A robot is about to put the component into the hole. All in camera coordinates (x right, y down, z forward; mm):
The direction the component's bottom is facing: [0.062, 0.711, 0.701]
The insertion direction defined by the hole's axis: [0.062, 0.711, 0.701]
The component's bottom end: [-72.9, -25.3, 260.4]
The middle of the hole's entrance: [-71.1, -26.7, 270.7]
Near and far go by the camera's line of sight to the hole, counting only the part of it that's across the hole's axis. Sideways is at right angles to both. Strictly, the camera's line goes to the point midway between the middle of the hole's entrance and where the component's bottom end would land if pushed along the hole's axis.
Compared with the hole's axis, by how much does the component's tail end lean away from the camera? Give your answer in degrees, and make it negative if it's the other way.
0

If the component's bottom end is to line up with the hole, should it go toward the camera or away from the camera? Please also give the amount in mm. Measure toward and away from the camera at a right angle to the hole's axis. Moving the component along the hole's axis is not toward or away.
Away, 7.2 mm

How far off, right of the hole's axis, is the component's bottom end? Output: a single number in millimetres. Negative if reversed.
-4.4
